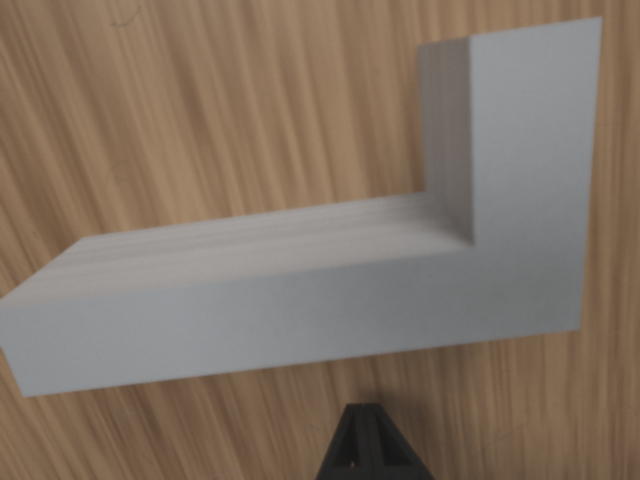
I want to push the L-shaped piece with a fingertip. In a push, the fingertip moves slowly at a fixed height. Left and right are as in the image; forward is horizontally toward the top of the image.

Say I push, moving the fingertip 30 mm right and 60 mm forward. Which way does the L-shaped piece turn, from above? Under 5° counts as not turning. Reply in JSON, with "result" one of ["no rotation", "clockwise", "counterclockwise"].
{"result": "counterclockwise"}

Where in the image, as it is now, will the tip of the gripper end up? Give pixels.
(525, 185)

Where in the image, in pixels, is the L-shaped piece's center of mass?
(335, 243)

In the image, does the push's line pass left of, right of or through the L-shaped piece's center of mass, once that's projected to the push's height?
Right of it

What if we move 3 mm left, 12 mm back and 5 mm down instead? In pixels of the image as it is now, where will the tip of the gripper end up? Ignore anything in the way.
(348, 449)
